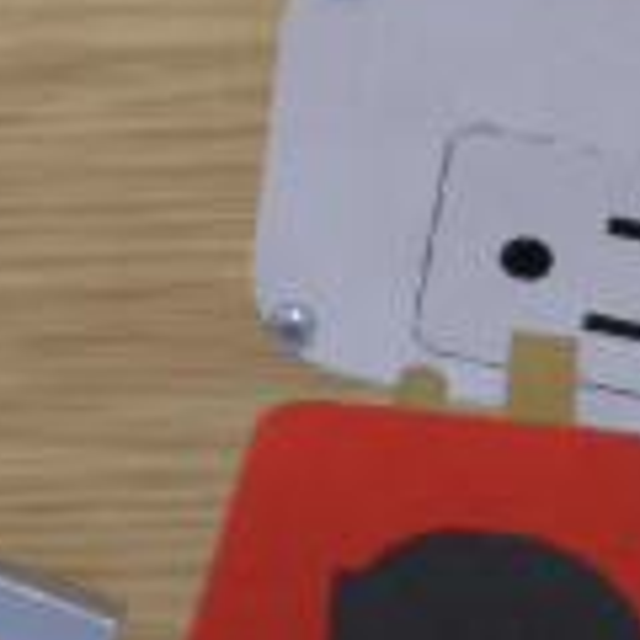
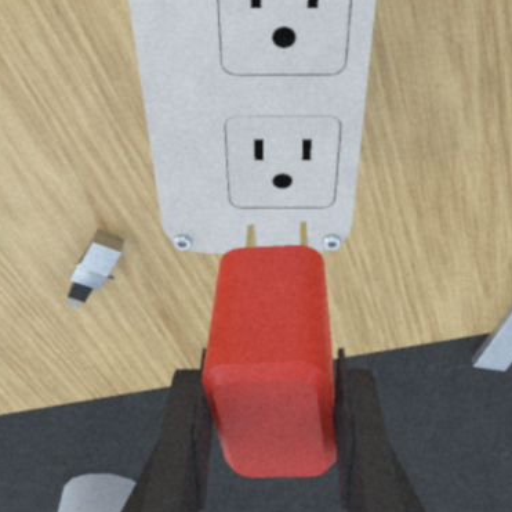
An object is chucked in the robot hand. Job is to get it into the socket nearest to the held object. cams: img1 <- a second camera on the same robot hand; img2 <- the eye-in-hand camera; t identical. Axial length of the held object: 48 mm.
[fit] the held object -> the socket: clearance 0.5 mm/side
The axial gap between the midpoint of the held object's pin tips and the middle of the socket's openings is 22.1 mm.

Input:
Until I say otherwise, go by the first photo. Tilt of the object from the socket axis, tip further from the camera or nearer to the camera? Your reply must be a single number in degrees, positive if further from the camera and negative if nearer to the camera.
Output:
2
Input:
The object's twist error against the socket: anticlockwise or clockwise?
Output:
The twist error is anticlockwise.
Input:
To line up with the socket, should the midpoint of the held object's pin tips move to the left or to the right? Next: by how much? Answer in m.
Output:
0.008 m right
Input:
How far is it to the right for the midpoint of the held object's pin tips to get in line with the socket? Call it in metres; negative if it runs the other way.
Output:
0.008
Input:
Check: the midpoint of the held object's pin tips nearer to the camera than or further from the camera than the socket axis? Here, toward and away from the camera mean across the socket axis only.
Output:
nearer
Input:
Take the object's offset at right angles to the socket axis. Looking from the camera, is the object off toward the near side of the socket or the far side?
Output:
Near side
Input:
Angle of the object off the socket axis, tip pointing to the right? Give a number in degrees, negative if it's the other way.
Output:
-1
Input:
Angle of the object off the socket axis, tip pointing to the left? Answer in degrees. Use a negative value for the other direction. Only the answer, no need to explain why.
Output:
1
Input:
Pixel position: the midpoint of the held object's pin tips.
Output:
[485, 387]
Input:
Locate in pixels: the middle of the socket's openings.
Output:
[581, 270]
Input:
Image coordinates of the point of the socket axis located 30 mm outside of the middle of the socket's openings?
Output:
[561, 469]
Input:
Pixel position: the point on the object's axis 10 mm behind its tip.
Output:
[475, 458]
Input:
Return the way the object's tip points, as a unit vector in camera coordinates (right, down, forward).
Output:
[0.10, -0.44, 0.89]
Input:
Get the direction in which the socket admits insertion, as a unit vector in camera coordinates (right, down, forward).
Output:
[0.13, -0.47, 0.87]
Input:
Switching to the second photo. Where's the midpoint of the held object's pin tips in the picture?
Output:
[280, 246]
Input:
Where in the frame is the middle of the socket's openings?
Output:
[282, 164]
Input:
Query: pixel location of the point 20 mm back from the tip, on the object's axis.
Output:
[277, 311]
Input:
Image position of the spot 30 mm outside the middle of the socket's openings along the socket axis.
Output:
[284, 247]
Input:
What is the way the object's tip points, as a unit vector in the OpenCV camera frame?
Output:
[0.04, -0.58, 0.81]
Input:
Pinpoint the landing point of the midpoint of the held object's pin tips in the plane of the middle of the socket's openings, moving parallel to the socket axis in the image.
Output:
[279, 186]
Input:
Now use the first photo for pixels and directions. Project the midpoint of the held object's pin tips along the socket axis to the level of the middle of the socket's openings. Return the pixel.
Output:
[508, 249]
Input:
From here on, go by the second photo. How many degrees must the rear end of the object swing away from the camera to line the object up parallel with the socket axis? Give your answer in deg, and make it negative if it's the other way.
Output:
1
